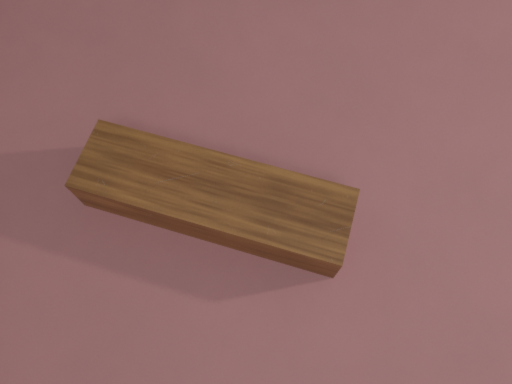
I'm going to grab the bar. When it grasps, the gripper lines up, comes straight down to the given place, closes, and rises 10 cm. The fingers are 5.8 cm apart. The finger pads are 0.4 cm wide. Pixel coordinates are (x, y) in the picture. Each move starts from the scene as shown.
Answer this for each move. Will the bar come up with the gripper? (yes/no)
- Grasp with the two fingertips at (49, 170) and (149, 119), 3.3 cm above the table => no
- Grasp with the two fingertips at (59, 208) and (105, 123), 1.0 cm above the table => no
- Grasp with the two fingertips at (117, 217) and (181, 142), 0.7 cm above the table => yes
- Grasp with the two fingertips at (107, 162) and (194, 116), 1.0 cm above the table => no
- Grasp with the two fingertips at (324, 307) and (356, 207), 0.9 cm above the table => no
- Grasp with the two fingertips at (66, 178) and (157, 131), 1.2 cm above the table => no
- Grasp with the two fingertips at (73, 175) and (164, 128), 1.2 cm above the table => no
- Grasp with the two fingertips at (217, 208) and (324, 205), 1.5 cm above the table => no
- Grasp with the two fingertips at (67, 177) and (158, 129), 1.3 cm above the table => no
